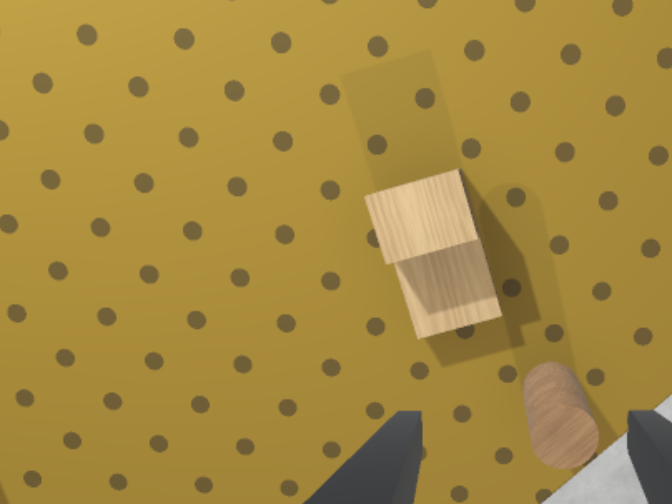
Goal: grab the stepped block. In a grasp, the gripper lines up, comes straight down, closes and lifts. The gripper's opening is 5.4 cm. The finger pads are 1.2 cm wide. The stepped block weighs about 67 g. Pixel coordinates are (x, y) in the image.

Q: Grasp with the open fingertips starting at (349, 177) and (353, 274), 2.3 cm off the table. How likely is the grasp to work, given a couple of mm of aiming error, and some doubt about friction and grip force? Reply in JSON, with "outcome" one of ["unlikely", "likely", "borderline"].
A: {"outcome": "unlikely"}
